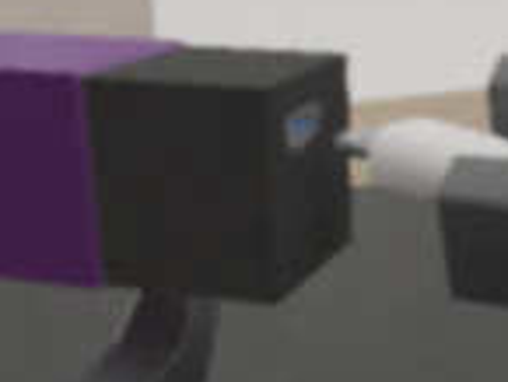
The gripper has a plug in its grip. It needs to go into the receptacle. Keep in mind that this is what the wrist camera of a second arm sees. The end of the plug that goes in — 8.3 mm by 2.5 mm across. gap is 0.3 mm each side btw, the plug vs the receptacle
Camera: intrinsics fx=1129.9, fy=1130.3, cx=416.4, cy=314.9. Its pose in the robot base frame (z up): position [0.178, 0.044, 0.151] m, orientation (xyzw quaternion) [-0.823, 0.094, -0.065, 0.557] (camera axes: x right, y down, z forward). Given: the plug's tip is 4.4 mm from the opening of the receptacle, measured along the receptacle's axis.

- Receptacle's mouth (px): (304, 128)
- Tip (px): (354, 139)
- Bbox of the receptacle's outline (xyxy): [290, 110, 317, 146]
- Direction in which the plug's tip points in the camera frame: [-0.80, -0.30, 0.53]
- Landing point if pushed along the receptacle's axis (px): (322, 137)
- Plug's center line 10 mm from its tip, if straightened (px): (431, 145)
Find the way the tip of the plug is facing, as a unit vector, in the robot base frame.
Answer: [-0.64, 0.76, 0.08]
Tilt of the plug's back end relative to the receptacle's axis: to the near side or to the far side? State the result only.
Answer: Near side
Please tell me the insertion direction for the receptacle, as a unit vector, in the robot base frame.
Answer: [-0.87, 0.50, 0.00]
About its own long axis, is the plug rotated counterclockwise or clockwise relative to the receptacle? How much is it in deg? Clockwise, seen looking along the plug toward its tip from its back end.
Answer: Clockwise, 2°
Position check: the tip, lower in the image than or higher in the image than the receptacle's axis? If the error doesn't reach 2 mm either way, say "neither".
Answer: neither
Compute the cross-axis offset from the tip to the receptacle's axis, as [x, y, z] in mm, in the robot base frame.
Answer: [-2.9, -4.9, 2.4]
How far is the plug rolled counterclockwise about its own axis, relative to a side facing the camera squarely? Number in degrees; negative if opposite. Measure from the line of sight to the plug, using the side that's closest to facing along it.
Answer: 18
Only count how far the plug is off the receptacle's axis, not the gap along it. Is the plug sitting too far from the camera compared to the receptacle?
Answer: Yes
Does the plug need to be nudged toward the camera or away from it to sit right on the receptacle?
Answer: Toward it
